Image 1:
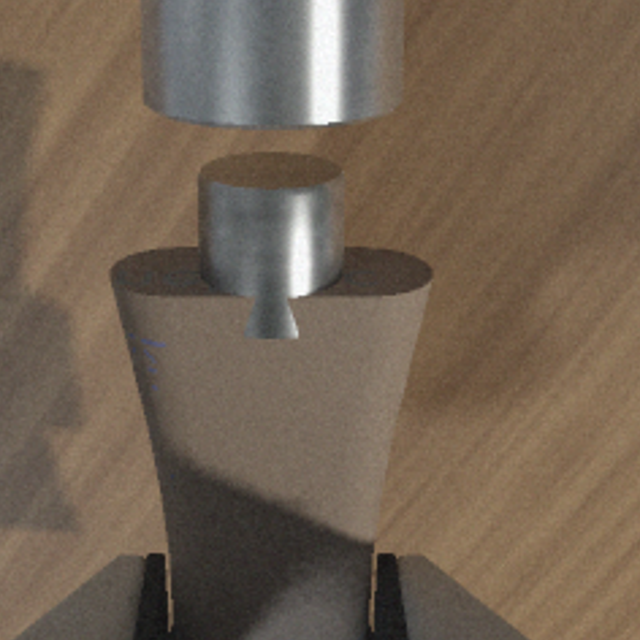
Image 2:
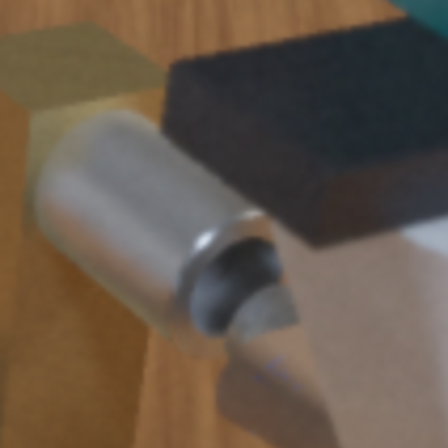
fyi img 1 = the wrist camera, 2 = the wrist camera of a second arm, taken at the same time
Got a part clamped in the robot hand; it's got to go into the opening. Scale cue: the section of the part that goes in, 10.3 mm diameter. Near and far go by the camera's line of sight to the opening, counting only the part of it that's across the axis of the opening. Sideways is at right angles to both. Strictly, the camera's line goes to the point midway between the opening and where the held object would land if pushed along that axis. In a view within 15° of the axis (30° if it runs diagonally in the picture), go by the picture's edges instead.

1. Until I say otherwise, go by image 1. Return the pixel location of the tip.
x=271, y=169
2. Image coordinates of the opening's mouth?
x=272, y=102
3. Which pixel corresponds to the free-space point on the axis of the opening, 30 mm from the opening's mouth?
x=272, y=491
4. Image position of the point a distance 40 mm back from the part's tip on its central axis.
x=271, y=627
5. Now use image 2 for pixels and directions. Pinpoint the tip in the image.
x=263, y=327
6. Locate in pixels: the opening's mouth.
x=237, y=288
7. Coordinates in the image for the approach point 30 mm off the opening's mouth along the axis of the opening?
x=428, y=436
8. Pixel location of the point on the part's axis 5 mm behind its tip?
x=293, y=351
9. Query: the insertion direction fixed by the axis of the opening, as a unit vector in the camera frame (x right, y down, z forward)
[-0.50, -0.57, 0.65]
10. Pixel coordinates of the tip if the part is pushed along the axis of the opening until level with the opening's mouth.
x=234, y=304
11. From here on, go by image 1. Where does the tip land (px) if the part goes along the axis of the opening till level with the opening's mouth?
x=271, y=96
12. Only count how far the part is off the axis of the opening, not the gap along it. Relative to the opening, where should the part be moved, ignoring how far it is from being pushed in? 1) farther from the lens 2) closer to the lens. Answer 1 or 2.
2
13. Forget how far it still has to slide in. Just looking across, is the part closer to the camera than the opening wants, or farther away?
farther away
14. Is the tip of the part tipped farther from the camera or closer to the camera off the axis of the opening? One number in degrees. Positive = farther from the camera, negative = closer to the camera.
0
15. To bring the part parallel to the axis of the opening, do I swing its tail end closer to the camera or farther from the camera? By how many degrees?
0 degrees
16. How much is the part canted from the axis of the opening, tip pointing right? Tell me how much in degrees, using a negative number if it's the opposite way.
0
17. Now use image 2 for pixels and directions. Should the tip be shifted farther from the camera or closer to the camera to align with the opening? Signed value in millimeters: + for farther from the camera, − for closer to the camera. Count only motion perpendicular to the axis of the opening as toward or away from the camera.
-1
